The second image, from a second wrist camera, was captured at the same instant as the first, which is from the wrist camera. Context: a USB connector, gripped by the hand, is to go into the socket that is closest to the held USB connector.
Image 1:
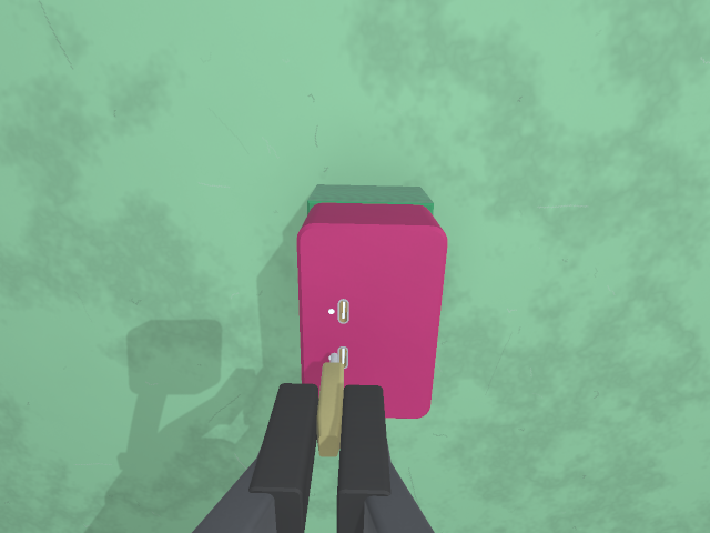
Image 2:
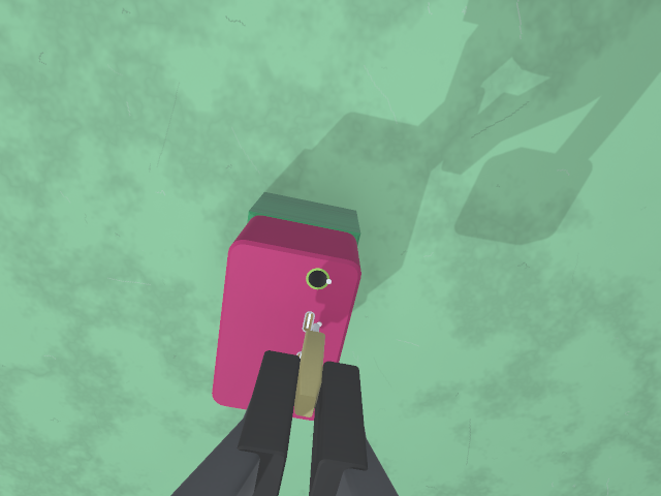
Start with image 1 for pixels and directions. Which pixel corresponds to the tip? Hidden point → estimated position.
(334, 362)

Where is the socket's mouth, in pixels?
(343, 357)

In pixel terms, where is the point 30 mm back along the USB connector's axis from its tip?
(329, 425)

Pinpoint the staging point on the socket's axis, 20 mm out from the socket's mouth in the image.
(340, 393)

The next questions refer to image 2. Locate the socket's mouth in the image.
(308, 322)

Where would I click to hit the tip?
(314, 332)

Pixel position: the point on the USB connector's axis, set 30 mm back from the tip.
(307, 387)

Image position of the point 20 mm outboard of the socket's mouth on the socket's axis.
(304, 354)

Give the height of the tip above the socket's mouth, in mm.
4.5 mm

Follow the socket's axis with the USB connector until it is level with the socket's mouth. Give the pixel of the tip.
(315, 325)

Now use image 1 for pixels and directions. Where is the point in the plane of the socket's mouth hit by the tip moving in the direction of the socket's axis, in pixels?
(335, 355)

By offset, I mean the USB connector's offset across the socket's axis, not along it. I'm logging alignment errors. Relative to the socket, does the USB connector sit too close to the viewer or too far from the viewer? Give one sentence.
It sits too close to the viewer.

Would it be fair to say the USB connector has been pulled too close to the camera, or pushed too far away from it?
pulled

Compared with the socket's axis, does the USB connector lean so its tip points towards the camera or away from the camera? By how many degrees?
towards, 1°

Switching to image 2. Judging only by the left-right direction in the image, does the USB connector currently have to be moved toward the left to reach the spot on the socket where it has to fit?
Yes

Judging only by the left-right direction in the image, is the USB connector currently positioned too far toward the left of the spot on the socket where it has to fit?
No
